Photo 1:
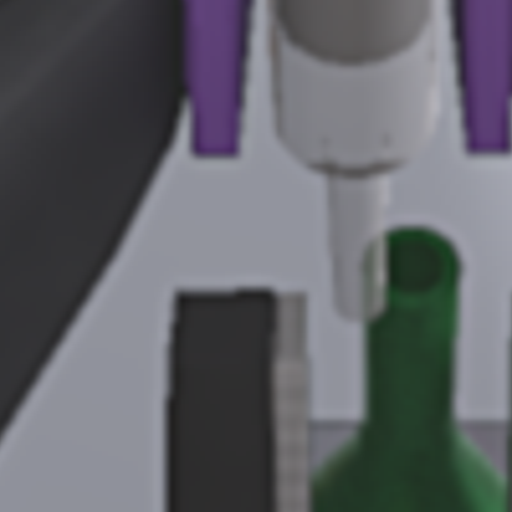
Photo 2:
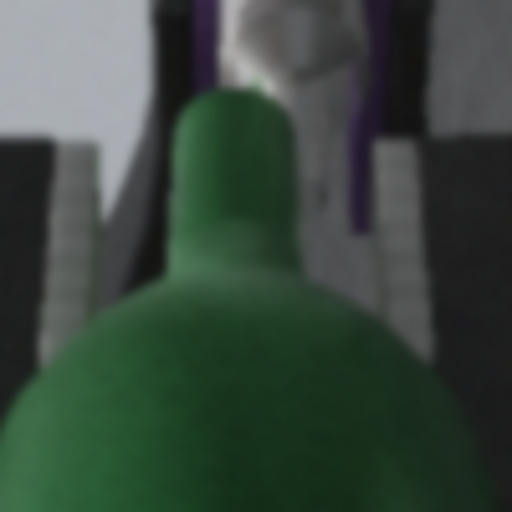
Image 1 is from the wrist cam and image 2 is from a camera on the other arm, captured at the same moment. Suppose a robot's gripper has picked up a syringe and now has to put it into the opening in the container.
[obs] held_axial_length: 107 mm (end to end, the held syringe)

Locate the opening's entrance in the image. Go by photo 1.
(412, 265)
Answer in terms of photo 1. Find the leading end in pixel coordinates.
(358, 302)
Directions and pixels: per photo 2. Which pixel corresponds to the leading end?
(300, 200)
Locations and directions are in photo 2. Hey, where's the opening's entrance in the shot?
(236, 141)
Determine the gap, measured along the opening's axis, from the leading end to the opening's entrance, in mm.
3.6
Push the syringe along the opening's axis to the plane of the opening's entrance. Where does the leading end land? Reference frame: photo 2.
(301, 223)
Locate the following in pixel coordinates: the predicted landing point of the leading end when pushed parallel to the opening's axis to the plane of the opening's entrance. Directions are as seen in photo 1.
(358, 331)
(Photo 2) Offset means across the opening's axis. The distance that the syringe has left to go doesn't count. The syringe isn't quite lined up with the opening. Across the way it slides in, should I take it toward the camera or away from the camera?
toward
